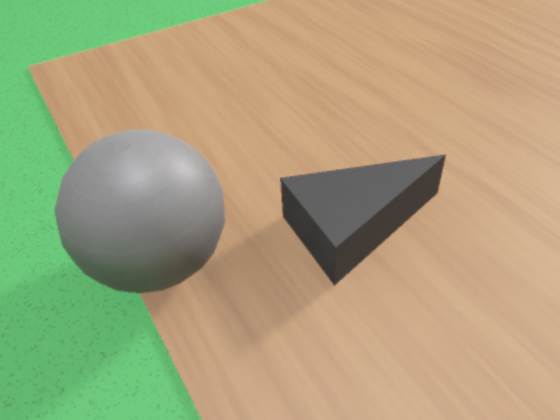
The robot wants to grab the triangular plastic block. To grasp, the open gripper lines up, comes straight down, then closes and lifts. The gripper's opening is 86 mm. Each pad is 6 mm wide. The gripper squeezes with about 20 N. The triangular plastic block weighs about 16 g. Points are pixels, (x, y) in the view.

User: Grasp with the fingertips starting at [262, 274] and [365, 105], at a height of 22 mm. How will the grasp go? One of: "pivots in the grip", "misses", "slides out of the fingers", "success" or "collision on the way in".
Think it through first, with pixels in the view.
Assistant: Way in: clear.
Between the pads: nothing. They close 4 mm short of it.
Answer: misses
